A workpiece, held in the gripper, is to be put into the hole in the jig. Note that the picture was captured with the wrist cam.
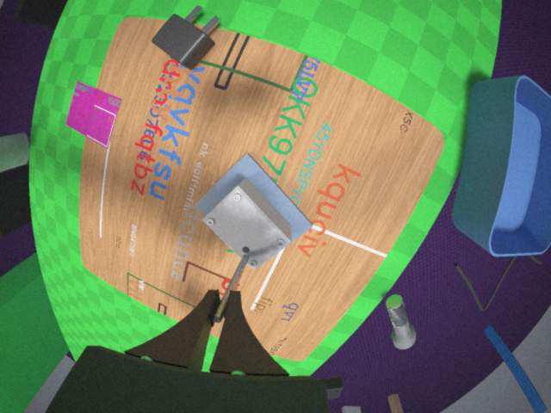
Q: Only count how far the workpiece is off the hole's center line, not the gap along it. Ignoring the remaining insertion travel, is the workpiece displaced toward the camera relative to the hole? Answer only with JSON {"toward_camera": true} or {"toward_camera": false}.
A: {"toward_camera": false}
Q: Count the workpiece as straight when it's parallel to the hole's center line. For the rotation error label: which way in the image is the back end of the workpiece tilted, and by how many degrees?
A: Left, 3.6°
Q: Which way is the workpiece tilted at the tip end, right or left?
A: Right
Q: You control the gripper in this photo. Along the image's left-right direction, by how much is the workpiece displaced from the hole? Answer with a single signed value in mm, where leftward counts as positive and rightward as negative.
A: -1.9 mm
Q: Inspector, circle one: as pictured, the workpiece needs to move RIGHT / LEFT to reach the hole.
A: Left
